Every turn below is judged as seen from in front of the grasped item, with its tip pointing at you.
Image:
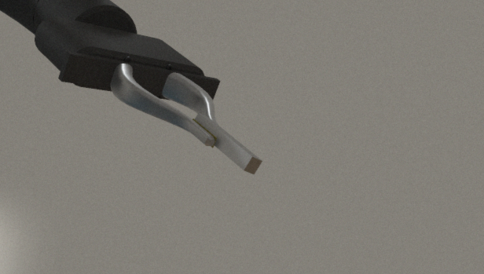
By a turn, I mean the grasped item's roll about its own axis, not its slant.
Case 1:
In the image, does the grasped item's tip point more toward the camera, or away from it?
toward
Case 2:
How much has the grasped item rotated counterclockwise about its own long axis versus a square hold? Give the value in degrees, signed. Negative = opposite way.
-13
